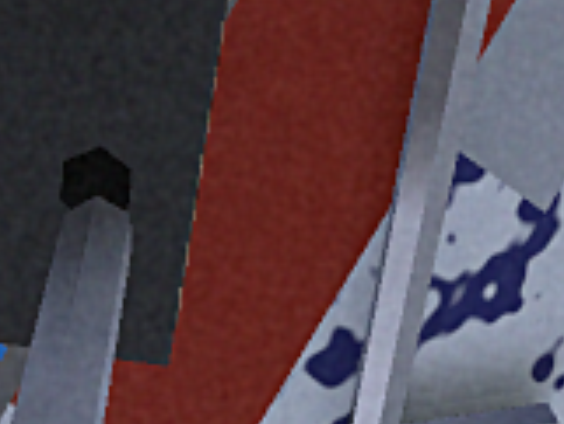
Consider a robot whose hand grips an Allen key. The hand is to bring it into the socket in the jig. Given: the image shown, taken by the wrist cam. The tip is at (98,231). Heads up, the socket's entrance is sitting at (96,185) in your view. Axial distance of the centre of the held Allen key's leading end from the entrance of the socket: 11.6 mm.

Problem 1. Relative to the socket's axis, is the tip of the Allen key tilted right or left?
Right

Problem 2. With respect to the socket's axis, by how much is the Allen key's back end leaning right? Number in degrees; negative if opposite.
-2.2

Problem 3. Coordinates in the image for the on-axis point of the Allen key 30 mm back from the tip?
(66,385)

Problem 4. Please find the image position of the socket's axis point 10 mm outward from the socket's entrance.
(92,223)

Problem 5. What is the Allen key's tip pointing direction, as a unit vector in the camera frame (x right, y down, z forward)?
[0.05, -0.55, 0.84]

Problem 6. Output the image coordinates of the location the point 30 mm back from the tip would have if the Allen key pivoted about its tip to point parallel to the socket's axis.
(83,376)

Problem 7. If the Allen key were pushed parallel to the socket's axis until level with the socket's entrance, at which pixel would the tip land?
(102,186)
